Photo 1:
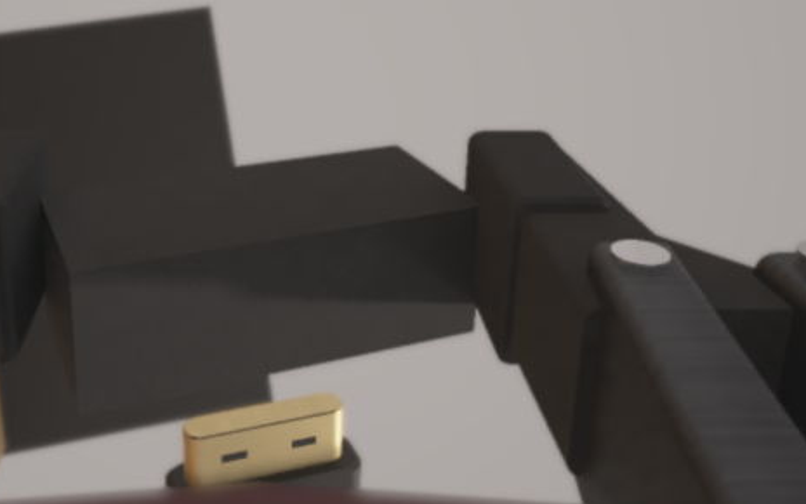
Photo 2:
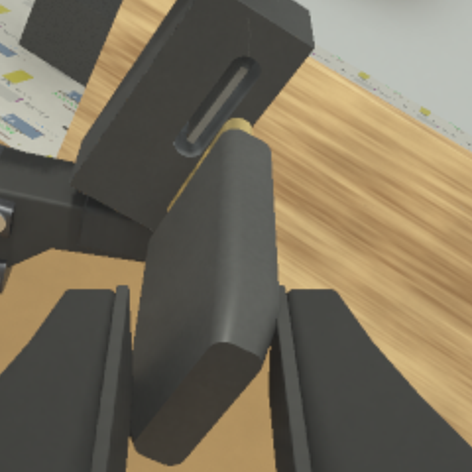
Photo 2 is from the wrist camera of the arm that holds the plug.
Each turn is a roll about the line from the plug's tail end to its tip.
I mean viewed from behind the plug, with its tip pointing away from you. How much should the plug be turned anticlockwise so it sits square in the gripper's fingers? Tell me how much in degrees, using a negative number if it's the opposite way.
+30

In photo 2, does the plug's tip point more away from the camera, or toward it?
Away

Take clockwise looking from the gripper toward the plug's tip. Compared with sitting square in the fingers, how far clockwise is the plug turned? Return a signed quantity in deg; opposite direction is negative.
+30

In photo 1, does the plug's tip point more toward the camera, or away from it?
Toward

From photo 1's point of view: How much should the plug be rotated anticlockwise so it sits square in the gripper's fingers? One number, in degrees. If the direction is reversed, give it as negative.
-30
